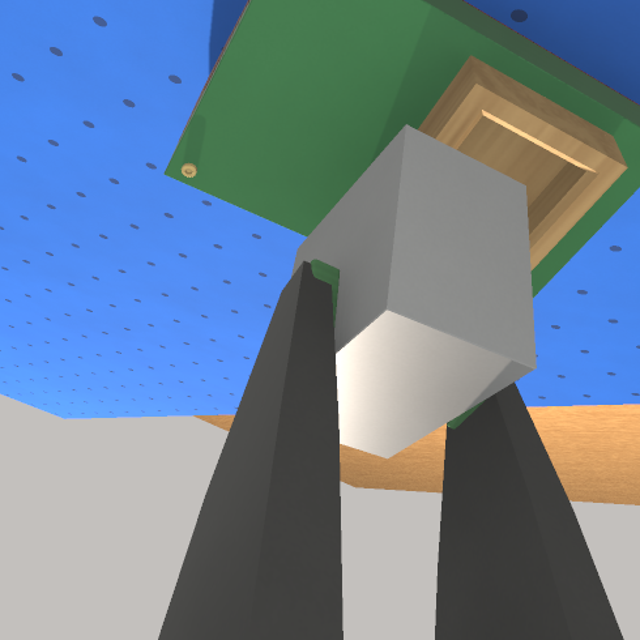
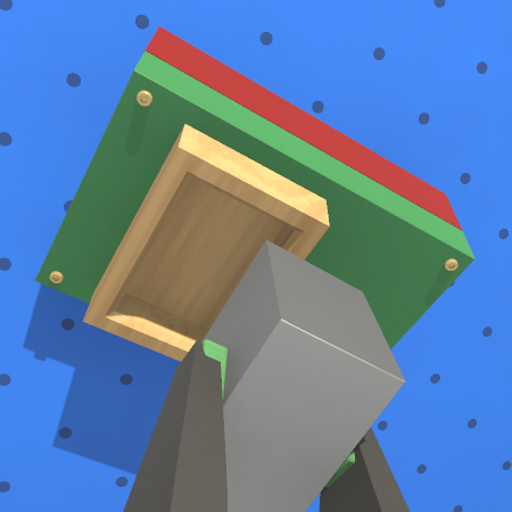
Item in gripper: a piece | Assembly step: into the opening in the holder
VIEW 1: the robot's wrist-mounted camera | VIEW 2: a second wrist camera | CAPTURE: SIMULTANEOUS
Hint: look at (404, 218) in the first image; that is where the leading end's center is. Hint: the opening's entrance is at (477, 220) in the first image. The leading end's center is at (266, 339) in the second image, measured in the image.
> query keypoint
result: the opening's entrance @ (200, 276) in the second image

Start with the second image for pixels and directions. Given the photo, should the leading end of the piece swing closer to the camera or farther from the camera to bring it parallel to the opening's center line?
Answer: closer
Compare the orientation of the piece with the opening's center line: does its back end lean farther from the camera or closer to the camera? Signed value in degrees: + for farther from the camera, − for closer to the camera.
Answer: -12
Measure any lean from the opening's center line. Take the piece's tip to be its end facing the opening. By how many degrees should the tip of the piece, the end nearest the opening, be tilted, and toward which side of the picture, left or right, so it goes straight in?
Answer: 3° to the right
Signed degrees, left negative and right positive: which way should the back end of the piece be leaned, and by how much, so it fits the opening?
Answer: -3°
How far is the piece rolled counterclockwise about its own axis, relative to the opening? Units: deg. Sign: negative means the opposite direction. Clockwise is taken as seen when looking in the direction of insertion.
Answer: -1
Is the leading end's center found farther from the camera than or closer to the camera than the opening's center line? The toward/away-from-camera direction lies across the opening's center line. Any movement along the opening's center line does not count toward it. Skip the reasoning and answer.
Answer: farther
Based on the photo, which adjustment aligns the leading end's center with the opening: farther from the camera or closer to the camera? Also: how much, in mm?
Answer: 9.8 mm closer
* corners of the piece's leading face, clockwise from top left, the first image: (406, 123), (526, 184), (403, 292), (297, 247)
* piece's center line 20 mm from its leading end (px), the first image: (397, 287)
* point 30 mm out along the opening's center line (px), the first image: (489, 301)
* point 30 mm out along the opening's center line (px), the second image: (188, 345)
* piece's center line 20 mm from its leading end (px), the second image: (271, 378)
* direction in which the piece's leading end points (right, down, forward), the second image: [-0.10, -0.39, 0.91]
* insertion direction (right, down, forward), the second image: [-0.02, -0.57, 0.82]
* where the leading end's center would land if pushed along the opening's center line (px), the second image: (267, 308)
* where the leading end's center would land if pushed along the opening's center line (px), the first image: (404, 183)
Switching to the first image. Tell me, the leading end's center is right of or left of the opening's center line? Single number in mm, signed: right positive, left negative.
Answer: -18.1
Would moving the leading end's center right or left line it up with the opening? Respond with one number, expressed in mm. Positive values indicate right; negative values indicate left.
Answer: 18.1
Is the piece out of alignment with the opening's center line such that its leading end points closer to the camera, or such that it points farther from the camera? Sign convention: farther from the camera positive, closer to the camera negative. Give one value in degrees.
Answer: -11
